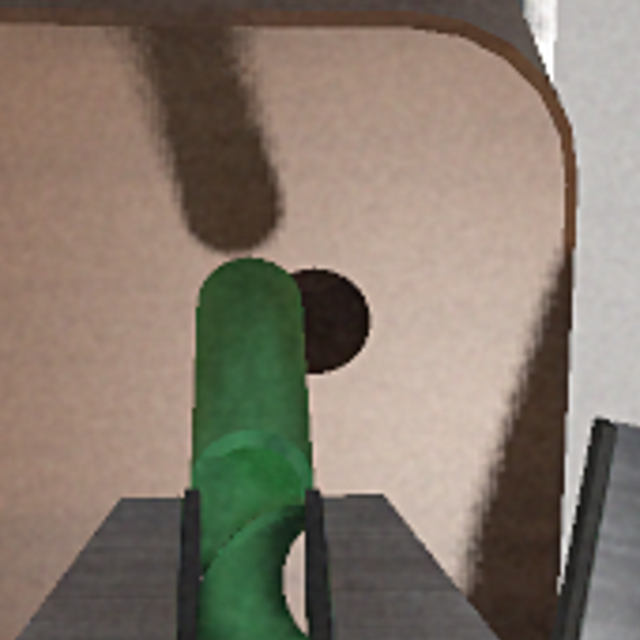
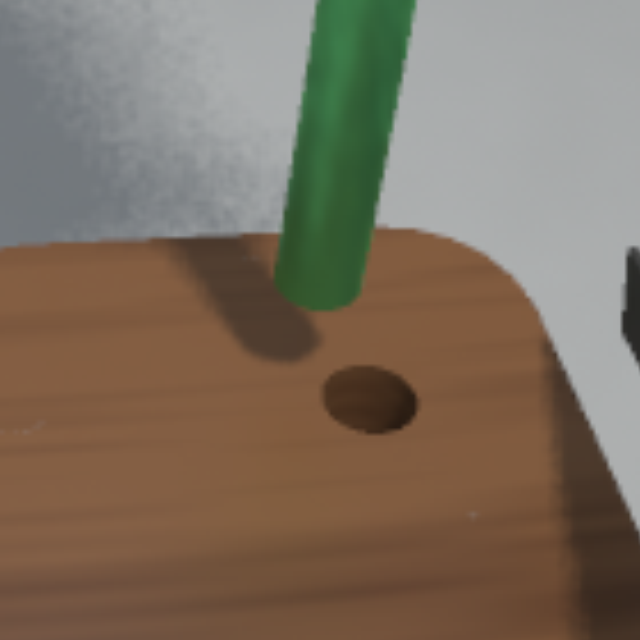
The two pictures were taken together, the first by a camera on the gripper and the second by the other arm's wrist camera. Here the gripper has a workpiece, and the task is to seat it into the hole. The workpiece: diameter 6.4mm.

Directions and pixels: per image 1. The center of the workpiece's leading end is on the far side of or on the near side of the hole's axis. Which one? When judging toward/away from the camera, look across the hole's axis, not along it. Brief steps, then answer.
Image 1: leading end at (249,303), hole at (314,321)
Image 2: leading end at (316,287), hole at (369,399)
Let g be the gap along the axis, d the offset away from image 1's camera, and s the offset to the right in image 1
s ≈ -4.0 mm
In image 1 it looks -1.4 mm out along the axis: 0.34 g + 0.94 d + 0.03 s = -1.4
In image 2 it looks 7.1 mm out along the axis: 0.73 g - 0.61 d + 0.31 s = 7.1
Solving: g = 7.9 mm, d = -4.2 mm
So: near side

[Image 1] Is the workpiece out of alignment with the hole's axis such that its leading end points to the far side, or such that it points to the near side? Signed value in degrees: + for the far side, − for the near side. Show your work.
If it were straight, the workpiece would be seen about 19° from end-on
It's seen about 19° from end-on
Its rear end leans 19 - 19 = 0°
So: 0

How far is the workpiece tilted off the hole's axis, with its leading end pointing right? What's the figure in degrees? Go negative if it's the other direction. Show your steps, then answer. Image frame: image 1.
Leading end at (249,303)
30 mm back along its center line: (252,497)
If it were straight, that would be at (252,497)
The difference has a component of 0.0 px left
At about 19.57 px/mm, that's 0.0 / 19.57 = 0.0 mm
Its rear end leans asin(0.0 / 30) = 0° that way
So: 0

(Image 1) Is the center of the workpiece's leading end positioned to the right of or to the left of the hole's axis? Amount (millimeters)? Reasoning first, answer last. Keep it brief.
Leading end at (249,303), hole at (314,321)
Gap along the axis ≈ 7.9 mm
Pushed straight in, it lands at (248,262)
Its miss has a component of 62.6 px left
Scale that way ≈ 15.64 px/mm
Offset = 62.6 / 15.64 = 4.0 mm
So: left, 4.0 mm

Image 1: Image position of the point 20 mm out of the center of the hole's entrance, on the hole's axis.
(323,438)

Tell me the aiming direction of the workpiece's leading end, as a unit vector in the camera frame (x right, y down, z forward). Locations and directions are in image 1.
[0.03, -0.27, 0.96]

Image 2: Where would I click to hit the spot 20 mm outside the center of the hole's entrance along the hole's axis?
(414,187)

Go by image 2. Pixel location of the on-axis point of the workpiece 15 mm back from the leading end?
(346,121)

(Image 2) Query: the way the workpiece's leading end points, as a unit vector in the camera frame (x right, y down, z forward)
[-0.06, 0.84, 0.55]

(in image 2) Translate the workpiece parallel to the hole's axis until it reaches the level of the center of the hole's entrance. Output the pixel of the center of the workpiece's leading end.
(302,366)
